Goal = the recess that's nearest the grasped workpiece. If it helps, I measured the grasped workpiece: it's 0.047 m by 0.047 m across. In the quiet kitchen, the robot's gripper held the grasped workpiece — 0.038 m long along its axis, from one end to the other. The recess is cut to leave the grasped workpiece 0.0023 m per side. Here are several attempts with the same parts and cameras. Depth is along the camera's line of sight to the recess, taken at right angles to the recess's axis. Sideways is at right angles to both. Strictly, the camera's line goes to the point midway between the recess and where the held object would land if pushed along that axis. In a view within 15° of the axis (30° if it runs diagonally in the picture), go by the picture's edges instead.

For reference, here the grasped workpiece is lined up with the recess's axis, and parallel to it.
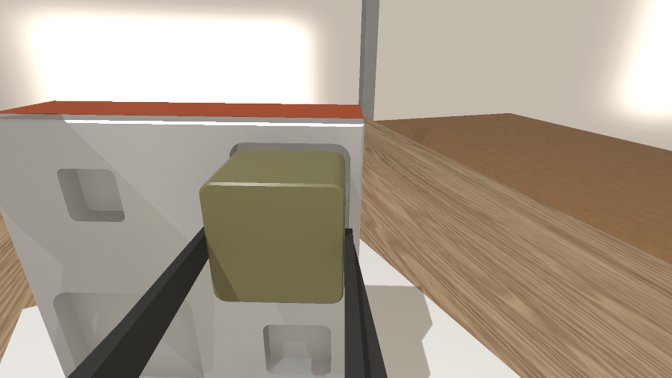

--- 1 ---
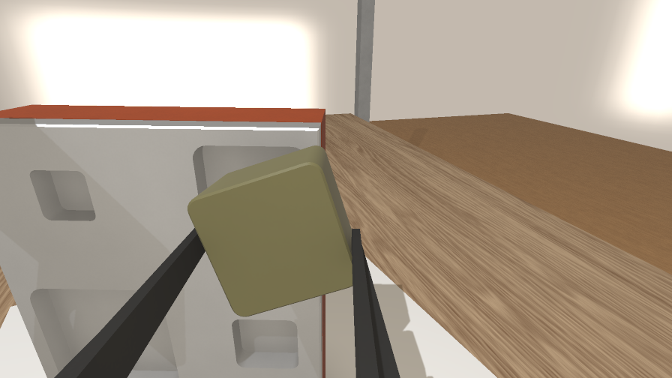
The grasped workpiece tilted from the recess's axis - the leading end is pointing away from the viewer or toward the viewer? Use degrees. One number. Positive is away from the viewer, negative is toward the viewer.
7
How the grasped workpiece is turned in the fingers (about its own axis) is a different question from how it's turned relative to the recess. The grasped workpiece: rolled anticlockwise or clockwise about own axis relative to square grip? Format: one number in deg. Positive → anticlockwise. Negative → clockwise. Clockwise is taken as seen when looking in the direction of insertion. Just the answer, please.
19
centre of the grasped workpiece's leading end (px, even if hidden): (289,209)
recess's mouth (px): (253,199)
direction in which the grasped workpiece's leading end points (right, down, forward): [0.00, -0.26, 0.96]

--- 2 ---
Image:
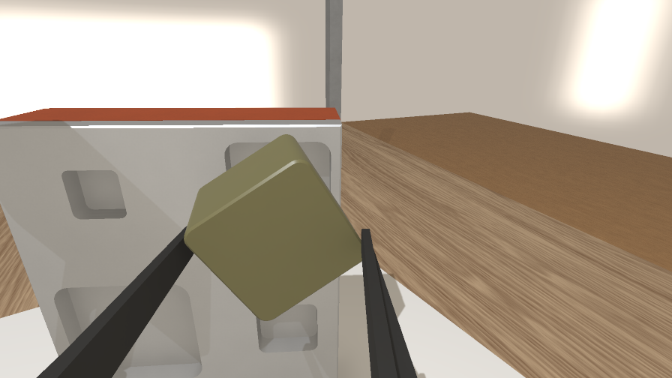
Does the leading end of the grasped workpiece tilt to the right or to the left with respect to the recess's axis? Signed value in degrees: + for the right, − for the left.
-9
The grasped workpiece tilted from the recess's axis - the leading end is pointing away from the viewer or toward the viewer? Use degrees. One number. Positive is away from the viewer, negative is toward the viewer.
3
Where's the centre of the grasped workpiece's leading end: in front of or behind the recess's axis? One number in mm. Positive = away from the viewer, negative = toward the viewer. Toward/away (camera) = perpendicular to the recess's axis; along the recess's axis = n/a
-4.5
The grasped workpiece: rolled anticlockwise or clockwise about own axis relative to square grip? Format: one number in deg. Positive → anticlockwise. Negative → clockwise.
31
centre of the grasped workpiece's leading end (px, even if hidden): (273,203)
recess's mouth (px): (280,191)
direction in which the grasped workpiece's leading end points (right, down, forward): [-0.24, -0.36, 0.90]

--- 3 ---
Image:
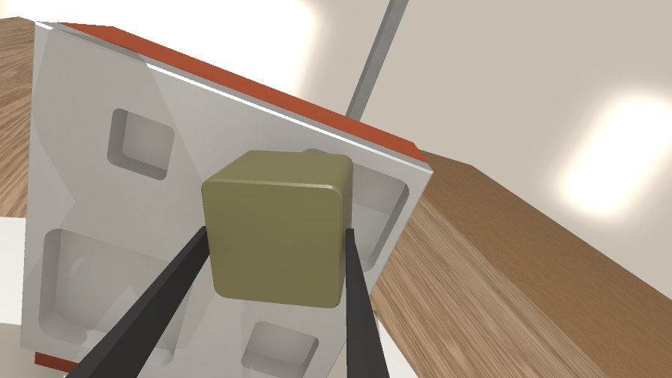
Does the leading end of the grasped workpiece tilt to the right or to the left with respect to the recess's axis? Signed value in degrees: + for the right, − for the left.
7
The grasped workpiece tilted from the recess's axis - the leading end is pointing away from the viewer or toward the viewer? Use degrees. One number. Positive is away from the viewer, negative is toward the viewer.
1
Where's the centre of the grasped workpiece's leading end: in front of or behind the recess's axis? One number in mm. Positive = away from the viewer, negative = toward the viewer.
-4.4
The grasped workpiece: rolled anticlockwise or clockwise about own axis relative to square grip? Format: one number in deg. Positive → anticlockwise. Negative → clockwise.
0
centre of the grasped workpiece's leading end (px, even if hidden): (298,203)
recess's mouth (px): (338,215)
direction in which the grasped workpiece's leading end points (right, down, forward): [0.13, -0.35, 0.93]

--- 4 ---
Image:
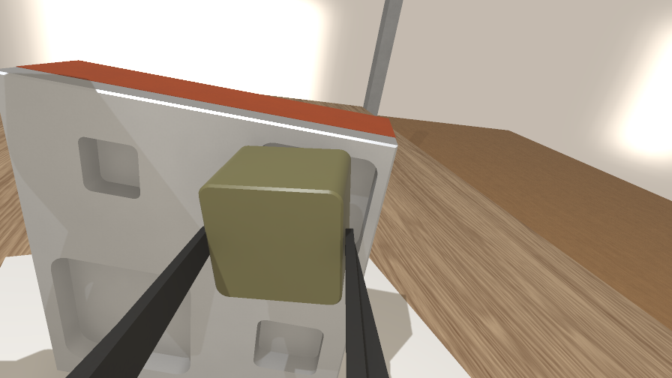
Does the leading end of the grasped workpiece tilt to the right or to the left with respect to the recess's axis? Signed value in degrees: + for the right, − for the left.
2
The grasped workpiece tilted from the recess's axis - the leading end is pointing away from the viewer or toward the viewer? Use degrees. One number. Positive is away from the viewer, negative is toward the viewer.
-3
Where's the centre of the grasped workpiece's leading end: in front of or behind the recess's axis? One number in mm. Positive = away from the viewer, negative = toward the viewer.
-2.5
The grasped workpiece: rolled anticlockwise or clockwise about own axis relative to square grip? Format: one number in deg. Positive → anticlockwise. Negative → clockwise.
0
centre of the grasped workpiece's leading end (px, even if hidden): (296,198)
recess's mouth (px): (311,205)
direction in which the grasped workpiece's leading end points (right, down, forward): [0.10, -0.44, 0.89]

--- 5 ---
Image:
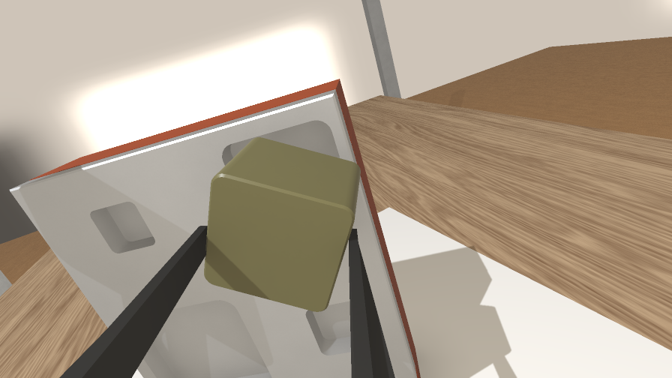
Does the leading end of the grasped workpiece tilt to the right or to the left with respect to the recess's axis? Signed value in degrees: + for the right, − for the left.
2
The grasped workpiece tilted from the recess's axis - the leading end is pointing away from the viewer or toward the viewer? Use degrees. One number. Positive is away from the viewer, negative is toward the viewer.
-4
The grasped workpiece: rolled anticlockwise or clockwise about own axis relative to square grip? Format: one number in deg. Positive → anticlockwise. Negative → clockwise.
-13
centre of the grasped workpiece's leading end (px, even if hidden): (297,198)
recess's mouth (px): (290,185)
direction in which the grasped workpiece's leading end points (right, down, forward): [0.11, -0.44, 0.89]

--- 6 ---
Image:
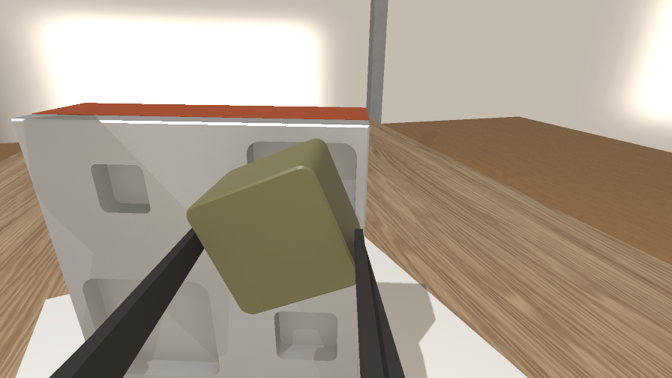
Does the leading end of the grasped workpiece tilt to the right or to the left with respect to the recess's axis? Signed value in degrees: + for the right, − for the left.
2
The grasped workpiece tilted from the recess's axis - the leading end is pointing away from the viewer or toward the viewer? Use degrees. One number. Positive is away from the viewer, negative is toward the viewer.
0
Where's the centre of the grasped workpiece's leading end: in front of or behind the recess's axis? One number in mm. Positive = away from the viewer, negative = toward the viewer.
-2.0
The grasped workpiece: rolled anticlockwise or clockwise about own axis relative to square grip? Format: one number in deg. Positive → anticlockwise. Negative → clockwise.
23
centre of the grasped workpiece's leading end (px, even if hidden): (294,203)
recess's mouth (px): (302,194)
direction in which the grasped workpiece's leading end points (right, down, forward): [0.07, -0.36, 0.93]

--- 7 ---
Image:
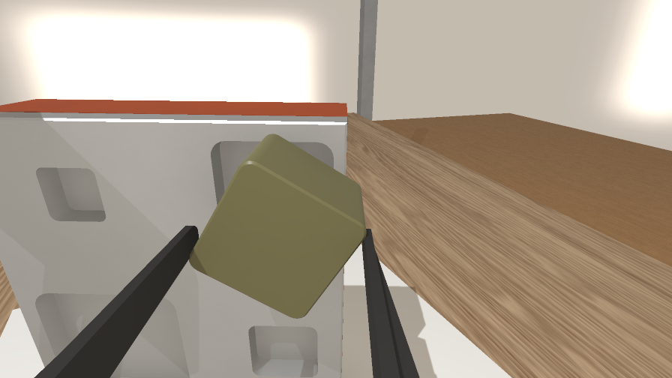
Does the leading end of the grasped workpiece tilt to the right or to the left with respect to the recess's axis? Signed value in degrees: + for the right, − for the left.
0
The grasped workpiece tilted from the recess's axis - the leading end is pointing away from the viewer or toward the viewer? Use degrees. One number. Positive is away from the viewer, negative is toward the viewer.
0
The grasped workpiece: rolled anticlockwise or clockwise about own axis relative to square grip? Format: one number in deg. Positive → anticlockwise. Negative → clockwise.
-32
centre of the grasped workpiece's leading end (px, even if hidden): (291,202)
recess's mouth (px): (274,198)
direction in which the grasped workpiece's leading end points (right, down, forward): [0.02, -0.37, 0.93]
